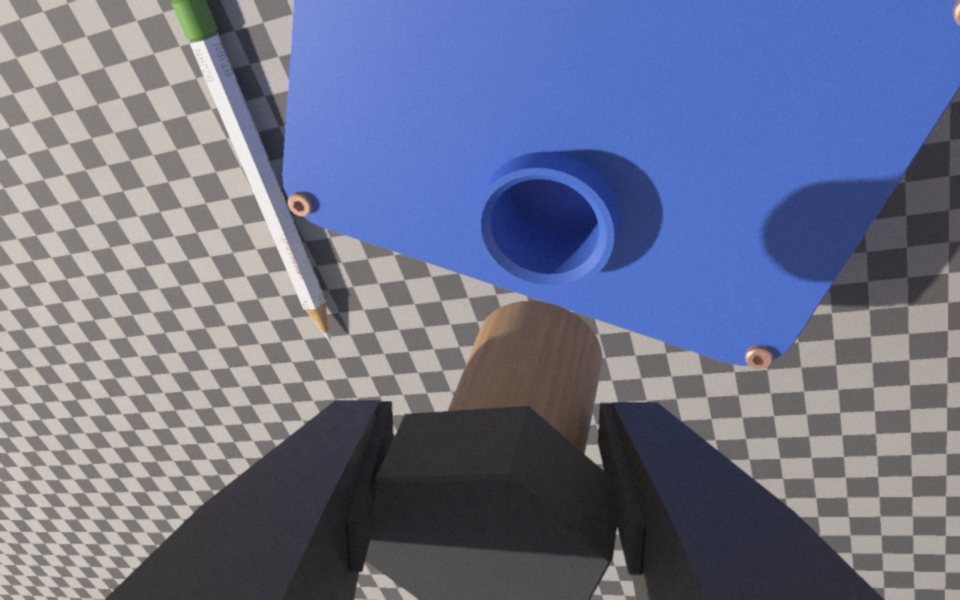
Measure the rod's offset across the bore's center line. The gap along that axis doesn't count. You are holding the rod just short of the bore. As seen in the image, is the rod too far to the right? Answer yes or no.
Yes
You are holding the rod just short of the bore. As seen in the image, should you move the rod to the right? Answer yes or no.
No
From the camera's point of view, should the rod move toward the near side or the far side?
Toward the near side.
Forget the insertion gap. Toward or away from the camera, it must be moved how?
Toward the camera
